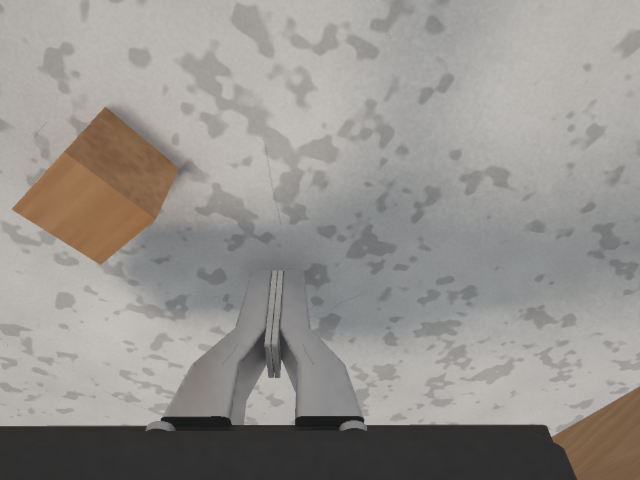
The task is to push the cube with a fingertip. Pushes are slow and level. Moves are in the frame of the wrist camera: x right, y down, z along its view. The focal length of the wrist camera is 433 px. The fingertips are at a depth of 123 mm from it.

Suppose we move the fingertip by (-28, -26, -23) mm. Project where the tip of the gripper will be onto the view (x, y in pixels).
(150, 184)

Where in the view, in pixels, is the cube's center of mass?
(102, 187)

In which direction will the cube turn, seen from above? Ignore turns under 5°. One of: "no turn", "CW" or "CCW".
CCW
